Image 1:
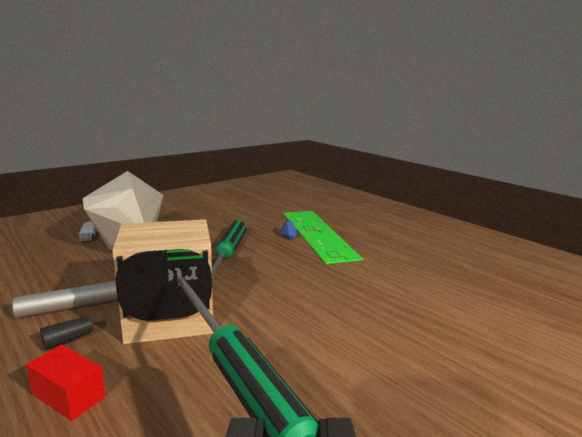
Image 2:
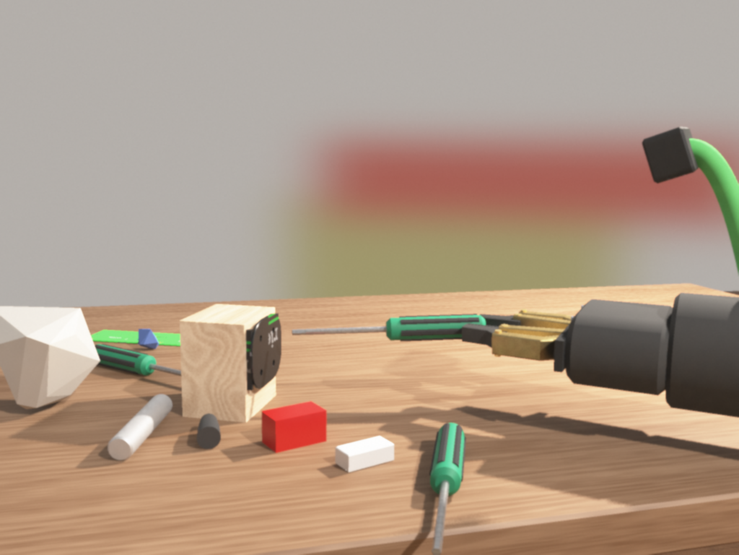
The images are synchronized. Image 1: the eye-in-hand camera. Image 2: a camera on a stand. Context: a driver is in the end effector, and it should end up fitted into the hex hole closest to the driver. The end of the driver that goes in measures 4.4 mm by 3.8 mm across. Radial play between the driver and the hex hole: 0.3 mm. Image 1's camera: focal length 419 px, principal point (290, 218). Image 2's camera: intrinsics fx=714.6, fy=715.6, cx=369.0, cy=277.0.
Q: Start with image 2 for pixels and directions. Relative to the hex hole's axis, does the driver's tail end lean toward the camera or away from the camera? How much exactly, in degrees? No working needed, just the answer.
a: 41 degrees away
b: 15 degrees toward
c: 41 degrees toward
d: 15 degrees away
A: d

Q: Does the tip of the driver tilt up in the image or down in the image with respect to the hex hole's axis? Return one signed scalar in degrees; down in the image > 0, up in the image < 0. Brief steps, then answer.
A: Tip at (292, 332)
50 mm back along its center line: (361, 330)
If it were straight, that would be at (359, 336)
The difference has a component of 6.8 px up in the image
At about 1.4 px/mm, that's 6.8 / 1.4 = 4.9 mm
Its tail end leans asin(4.9 / 50) = 6° that way, so its tip points down in the image
So: 6

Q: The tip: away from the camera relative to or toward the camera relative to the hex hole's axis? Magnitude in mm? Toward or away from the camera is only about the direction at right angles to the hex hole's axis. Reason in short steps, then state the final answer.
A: Image 2: tip at (292, 332), hex hole at (273, 330)
Image 1: tip at (180, 279), hex hole at (183, 267)
Let g be the gap along the axis, d the offset away from image 2's camera, and s the offset downward in image 2
s ≈ 0.7 mm
In image 2 it looks 13.5 mm out along the axis: 0.94 g + 0.34 d = 13.5
In image 1 it looks -1.9 mm across the axis (right is positive): 0.97 d - 0.24 s = -1.9
Solving: g = 15.0 mm, d = -1.8 mm
So: Toward, 1.8 mm

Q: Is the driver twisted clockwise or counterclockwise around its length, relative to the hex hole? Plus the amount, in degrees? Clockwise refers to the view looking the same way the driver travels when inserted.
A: Hard to tell from this view: probably between 12 degrees clockwise and 25 degrees counterclockwise. A closer look or another angle would help.
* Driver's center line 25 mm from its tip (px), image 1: (193, 297)
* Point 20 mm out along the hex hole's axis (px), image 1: (183, 282)
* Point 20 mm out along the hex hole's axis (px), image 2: (299, 331)
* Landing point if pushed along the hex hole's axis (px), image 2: (272, 331)
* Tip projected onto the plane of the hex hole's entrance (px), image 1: (180, 268)
